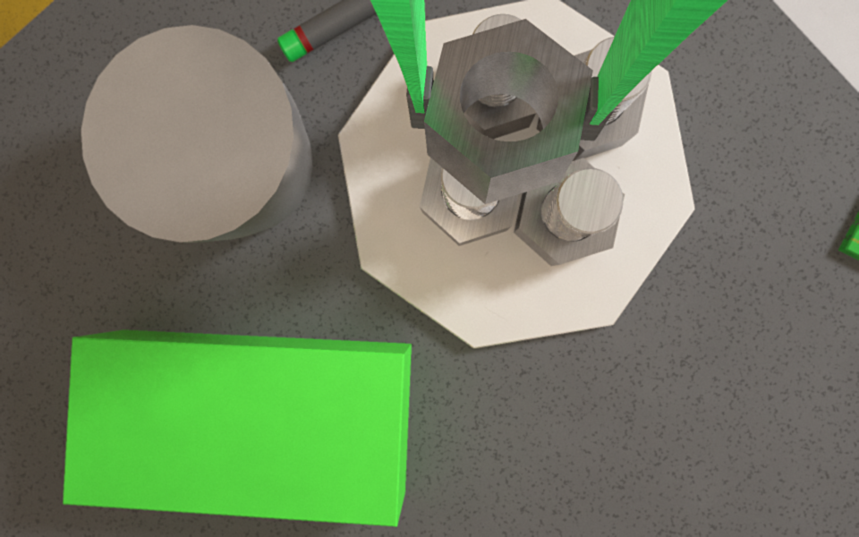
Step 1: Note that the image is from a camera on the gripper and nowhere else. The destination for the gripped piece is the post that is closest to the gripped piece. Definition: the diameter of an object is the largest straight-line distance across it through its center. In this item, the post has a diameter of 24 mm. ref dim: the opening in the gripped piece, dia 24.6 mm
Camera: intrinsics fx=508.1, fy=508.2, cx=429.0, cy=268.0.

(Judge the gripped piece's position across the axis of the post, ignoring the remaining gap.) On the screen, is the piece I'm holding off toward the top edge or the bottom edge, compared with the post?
top
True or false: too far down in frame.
False
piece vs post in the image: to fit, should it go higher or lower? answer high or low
low
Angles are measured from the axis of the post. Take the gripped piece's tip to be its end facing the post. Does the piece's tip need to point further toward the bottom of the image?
No
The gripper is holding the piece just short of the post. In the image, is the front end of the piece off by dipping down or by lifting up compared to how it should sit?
down
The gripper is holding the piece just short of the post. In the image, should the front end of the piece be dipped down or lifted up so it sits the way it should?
up
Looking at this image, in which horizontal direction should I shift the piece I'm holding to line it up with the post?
To the left.
